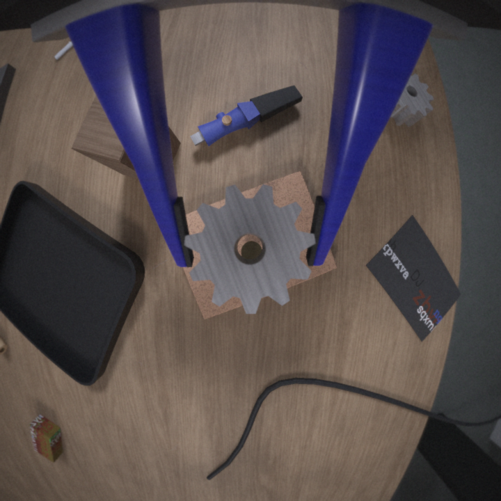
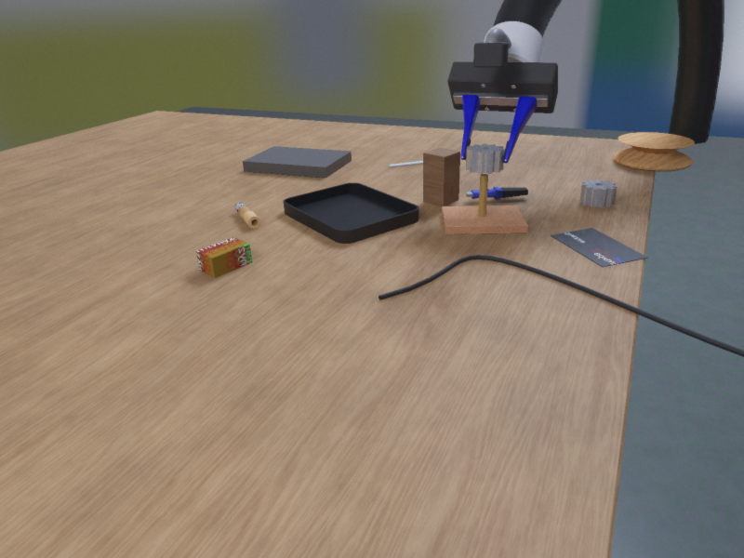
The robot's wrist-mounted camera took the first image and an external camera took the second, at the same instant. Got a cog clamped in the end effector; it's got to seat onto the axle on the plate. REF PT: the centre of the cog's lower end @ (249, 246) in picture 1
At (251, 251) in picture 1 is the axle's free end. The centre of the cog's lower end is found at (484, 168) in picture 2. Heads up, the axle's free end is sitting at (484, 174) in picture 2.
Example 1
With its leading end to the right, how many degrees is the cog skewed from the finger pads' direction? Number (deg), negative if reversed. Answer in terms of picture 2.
0

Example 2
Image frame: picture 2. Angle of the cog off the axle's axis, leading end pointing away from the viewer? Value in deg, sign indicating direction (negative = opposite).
0

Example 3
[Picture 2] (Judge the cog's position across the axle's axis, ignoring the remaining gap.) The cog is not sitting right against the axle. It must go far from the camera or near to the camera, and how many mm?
Near to the camera, by 2.3 mm.

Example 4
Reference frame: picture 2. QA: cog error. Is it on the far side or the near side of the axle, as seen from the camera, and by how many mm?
Far side, 2.3 mm

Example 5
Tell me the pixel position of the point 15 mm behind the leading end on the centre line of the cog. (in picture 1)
(249, 248)

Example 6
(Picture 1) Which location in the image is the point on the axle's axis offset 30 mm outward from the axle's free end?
(252, 256)

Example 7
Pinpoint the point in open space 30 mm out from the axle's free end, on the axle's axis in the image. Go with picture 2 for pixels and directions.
(485, 148)

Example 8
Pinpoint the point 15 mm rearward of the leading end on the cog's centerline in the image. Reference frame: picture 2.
(485, 155)

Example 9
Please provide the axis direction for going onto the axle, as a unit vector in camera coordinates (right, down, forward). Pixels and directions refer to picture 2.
[0.04, 0.89, 0.45]

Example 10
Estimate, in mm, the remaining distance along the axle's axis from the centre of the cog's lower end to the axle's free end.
6.2 mm

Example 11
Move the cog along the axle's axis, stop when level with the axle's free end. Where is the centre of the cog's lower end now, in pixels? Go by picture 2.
(484, 174)

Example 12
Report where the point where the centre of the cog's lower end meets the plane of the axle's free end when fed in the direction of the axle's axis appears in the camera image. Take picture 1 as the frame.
(249, 246)

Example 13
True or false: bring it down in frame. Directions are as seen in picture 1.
True

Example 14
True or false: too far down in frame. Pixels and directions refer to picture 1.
False
